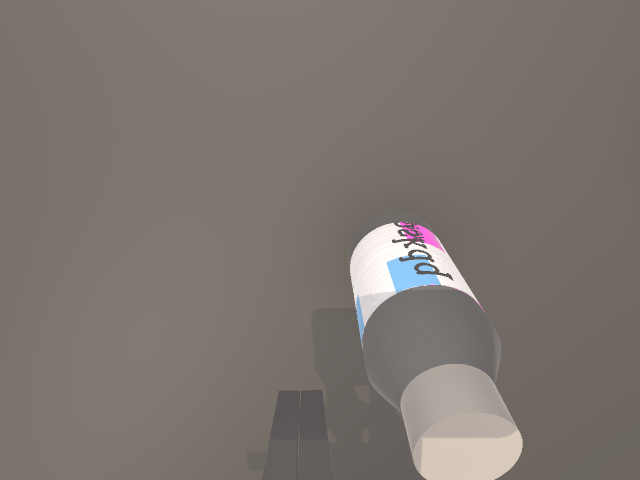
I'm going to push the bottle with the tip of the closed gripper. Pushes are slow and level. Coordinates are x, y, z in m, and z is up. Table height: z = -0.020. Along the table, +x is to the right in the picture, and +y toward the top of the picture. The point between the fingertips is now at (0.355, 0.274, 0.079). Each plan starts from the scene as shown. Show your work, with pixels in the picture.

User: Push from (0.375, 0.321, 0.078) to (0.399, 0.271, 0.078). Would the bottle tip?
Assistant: Center of mass: (413, 308)
Path: (382, 258) to (454, 411)
The push is 0.098 m up, and the edge of the base is 0.022 m past the center of mass.
Tipping takes table friction over about 0.2, and most tables have more.
Answer: Yes

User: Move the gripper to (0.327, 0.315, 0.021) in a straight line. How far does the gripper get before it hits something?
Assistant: Path of the gripper's tip: (300, 405) to (227, 203)
Height above the table: 0.099 m to 0.041 m
Nothing is in the way.
Answer: All the way
